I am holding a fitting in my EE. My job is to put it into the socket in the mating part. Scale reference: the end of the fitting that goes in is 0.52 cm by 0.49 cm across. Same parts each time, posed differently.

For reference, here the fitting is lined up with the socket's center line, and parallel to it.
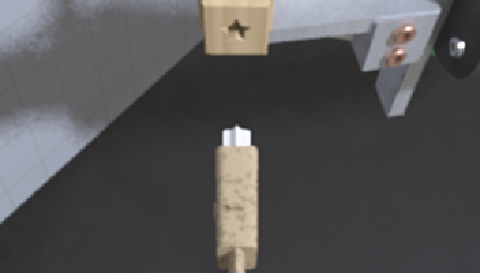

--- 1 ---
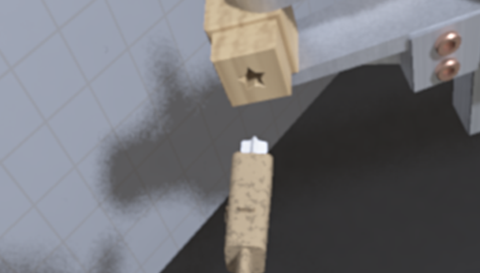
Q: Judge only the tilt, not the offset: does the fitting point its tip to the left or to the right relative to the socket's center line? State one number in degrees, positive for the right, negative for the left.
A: +3

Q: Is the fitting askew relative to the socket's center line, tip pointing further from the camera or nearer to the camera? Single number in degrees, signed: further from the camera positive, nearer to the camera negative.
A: 0

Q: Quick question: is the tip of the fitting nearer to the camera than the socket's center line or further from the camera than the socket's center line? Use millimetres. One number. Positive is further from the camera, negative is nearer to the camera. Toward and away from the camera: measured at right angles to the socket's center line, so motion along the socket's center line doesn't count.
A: +2.0

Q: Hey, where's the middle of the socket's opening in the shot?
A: (252, 79)

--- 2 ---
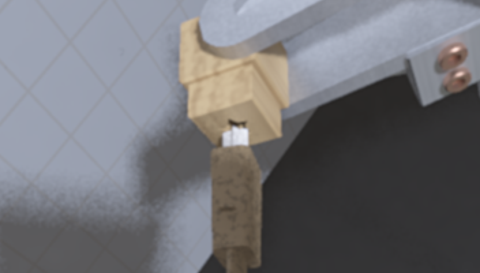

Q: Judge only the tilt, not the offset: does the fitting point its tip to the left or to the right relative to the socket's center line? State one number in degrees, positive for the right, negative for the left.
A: 0

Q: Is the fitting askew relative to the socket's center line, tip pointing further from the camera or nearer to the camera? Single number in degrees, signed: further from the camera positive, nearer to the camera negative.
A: 0

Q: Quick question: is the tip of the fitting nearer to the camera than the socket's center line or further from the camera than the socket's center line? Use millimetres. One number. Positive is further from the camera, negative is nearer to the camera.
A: -0.2

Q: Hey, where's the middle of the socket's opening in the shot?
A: (236, 128)

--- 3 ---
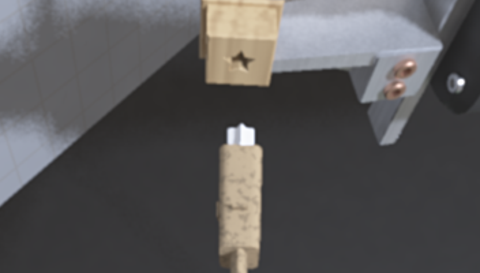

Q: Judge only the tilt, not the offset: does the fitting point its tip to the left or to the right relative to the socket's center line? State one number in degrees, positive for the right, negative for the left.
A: +1

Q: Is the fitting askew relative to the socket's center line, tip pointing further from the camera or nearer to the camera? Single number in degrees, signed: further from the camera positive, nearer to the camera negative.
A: -1

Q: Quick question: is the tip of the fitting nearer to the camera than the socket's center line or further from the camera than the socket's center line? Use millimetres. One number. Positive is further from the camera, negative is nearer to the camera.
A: 0.0

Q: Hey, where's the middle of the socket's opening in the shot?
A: (239, 62)

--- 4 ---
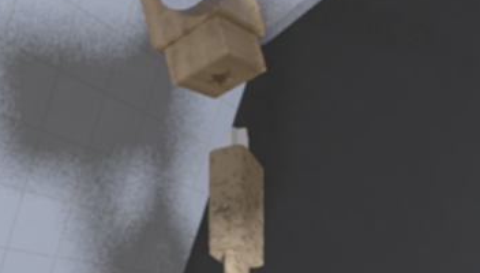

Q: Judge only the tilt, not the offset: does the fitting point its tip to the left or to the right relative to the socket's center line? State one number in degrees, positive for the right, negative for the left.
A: +13

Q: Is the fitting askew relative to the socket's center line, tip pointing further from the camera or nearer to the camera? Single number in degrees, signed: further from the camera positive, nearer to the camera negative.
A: +16

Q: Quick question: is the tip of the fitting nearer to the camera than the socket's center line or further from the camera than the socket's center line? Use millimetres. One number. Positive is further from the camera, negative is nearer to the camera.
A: -1.3

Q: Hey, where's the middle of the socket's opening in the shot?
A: (220, 78)

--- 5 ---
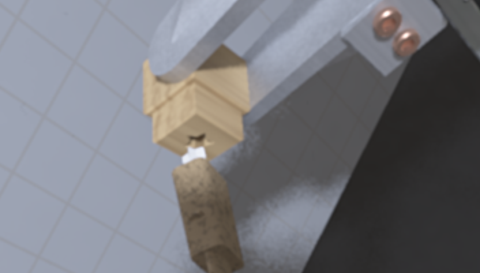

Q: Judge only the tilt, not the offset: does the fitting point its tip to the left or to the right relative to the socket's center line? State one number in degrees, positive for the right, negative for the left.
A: -8

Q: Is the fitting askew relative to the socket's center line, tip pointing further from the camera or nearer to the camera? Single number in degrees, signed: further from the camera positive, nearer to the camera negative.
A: +7

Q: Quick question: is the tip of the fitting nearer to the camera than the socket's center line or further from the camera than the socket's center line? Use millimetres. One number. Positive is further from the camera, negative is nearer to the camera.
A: -4.3

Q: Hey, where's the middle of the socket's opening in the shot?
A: (198, 142)

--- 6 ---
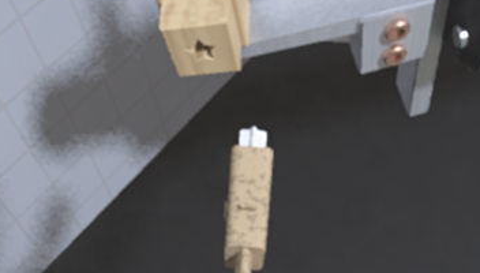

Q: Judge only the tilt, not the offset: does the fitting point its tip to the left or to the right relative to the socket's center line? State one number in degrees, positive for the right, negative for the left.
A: +3

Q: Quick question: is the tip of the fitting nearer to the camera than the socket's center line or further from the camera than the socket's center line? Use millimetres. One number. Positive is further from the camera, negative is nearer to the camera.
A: +1.3

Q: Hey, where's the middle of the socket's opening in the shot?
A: (201, 51)

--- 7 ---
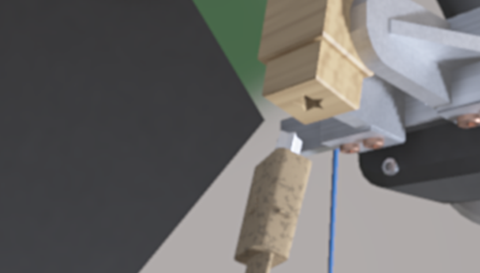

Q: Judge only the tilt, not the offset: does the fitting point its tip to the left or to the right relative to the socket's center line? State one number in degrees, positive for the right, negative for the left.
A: +4

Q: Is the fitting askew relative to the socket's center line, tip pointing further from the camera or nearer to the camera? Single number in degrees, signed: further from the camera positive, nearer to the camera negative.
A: +10

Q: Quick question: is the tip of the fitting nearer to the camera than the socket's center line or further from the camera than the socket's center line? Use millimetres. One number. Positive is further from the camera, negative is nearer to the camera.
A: -0.8

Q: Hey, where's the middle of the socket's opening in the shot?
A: (309, 103)
